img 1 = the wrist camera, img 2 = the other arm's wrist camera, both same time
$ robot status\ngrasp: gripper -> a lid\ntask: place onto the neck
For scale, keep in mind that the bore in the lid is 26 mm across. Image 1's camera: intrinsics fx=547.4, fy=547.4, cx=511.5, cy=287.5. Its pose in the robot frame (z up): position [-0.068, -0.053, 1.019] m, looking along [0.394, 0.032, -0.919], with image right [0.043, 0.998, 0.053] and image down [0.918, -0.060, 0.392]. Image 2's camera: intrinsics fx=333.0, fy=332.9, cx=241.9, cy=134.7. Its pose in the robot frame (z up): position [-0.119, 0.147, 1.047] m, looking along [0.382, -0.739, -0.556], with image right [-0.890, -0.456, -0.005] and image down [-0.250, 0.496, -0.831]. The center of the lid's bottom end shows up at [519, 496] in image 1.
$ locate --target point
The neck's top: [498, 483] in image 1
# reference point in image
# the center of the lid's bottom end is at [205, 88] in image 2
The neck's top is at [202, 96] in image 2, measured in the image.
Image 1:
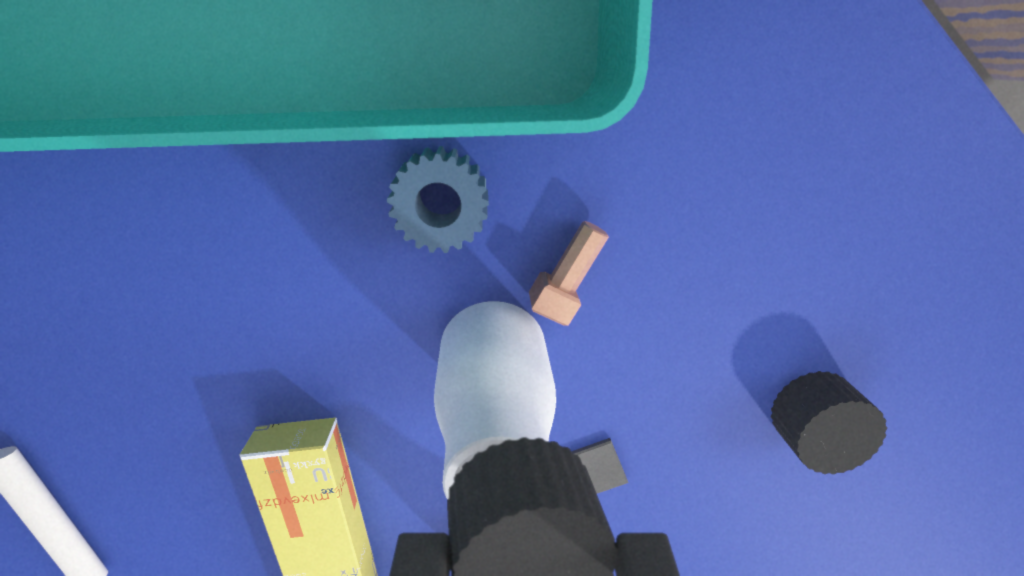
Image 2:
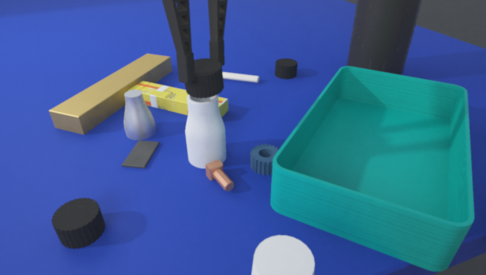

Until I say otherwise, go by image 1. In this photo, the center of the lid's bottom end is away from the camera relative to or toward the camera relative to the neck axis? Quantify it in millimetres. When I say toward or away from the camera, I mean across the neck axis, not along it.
5.8 mm toward
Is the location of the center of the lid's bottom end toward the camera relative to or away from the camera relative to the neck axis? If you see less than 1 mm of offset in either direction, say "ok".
Toward
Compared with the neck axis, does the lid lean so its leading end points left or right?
Left
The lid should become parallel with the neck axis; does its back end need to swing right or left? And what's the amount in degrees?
5.7° left
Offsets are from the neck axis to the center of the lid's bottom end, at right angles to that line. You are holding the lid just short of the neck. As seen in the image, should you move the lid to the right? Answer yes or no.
No
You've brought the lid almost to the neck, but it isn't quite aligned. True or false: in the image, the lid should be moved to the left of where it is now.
True
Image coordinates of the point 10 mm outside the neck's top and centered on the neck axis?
[500, 518]
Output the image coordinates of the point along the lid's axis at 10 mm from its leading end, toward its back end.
[528, 535]
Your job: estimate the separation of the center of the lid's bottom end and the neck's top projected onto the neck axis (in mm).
10.3
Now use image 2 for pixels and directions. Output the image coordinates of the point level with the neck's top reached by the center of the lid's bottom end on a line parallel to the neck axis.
[205, 99]
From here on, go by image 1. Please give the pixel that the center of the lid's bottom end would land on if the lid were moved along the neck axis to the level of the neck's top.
[516, 462]
